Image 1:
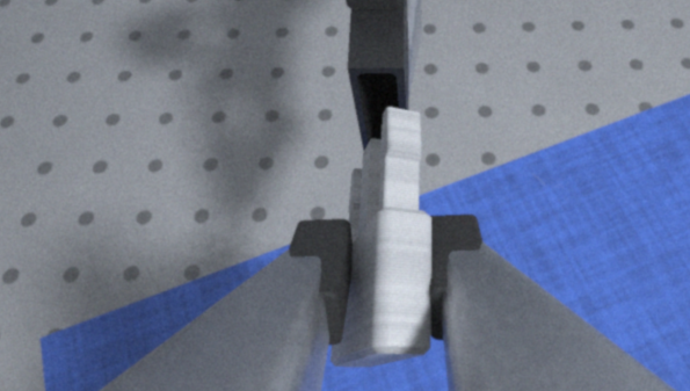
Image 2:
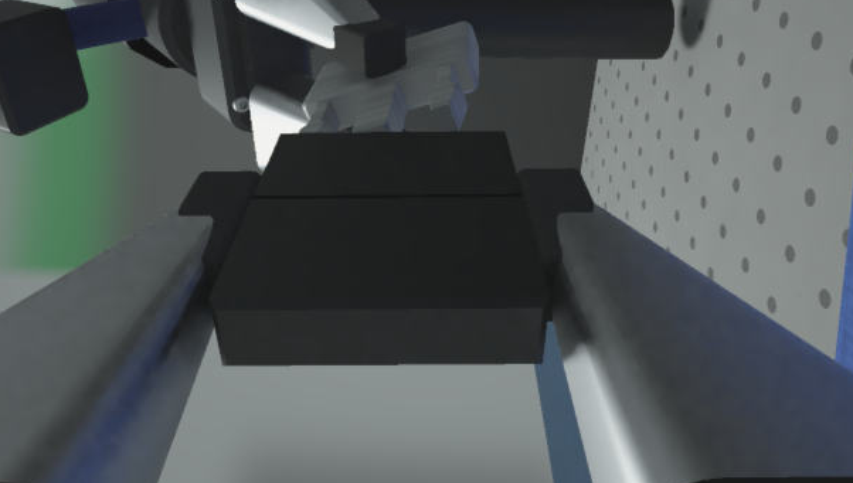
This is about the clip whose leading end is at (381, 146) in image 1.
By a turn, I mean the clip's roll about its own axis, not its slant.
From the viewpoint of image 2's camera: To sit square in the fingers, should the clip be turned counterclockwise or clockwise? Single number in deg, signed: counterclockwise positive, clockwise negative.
-19
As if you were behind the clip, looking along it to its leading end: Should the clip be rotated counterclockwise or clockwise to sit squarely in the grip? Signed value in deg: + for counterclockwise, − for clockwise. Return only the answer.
19
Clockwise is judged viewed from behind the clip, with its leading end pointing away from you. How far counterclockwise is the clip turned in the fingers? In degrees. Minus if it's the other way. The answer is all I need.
-19
